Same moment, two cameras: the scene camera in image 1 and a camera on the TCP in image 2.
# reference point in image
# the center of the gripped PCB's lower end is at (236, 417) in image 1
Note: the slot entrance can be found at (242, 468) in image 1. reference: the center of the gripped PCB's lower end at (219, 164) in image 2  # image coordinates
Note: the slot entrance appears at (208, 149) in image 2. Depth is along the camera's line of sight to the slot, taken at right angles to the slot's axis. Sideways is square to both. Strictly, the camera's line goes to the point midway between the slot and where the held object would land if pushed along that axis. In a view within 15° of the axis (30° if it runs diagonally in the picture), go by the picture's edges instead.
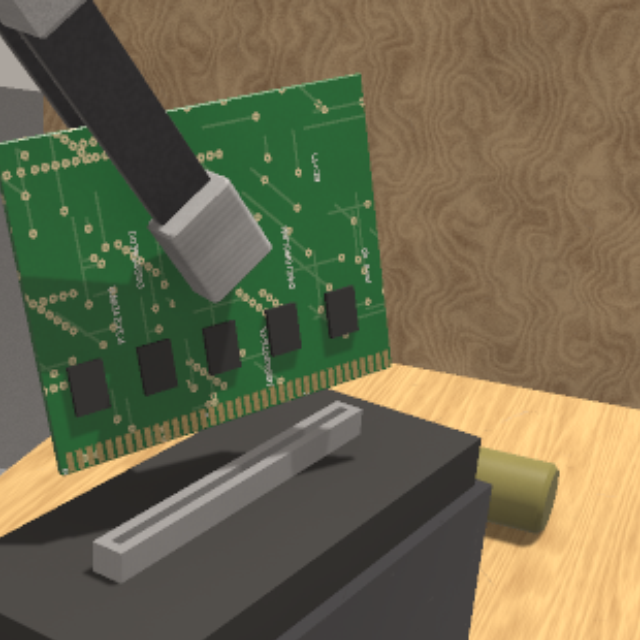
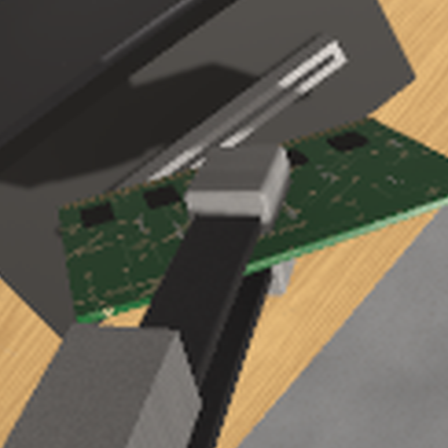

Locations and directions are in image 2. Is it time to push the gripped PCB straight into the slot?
Not yet. Tilt the gripped PCB's back end 13.0 deg farther from the camera, pivoting on its leading end. Twist it 21.3 deg counterclockwise, as seen from its back end. Shift the gripped PCB 1.7 mm farther from the camera. Then guide it straight in.
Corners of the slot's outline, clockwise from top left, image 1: (115, 538), (337, 408), (345, 411), (124, 542)
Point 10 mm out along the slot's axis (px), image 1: (244, 421)
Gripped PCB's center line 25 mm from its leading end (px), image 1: (217, 290)
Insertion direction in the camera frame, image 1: [-0.05, 0.88, 0.47]
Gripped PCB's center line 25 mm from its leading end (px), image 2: (246, 196)
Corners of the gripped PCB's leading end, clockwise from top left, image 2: (64, 204), (363, 118), (365, 124), (66, 211)
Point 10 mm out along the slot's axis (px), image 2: (223, 167)
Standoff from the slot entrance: 10.5 mm
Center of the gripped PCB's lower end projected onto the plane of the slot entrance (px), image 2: (203, 145)
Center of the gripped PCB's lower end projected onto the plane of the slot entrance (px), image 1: (234, 466)
